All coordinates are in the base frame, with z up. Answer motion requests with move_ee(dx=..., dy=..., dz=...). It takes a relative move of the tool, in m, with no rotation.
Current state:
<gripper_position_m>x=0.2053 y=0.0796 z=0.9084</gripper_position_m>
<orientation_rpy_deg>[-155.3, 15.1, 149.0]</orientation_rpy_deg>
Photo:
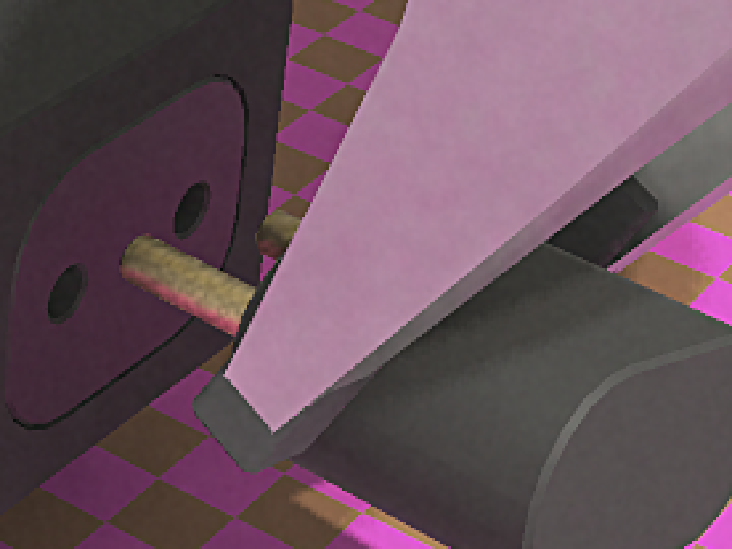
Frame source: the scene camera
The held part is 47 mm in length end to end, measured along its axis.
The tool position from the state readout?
x=0.2053 y=0.0796 z=0.9084

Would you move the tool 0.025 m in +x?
move_ee(dx=0.0250, dy=0.0000, dz=0.0000)
